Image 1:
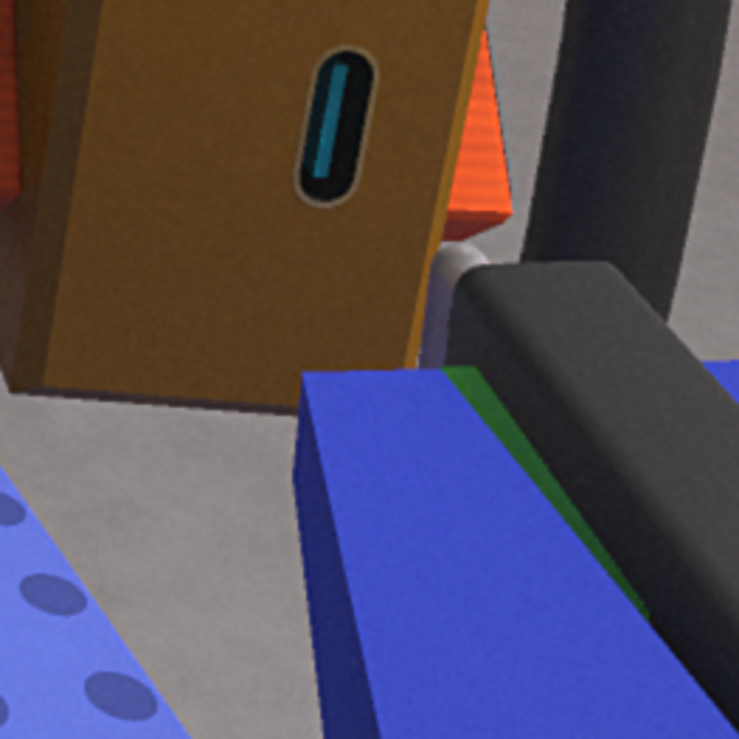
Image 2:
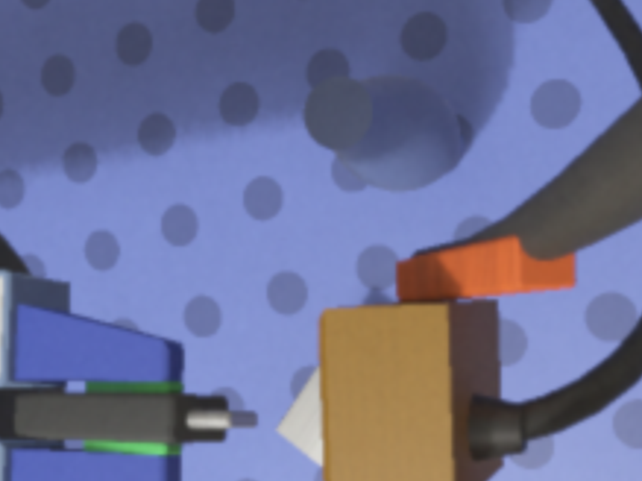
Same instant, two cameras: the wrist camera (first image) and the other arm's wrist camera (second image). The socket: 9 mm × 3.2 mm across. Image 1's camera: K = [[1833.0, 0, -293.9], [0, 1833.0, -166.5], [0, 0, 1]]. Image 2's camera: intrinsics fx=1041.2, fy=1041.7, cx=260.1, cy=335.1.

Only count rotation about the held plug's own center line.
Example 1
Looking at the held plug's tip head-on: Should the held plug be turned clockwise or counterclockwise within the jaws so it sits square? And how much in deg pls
0 degrees
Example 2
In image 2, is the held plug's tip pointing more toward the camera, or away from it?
toward
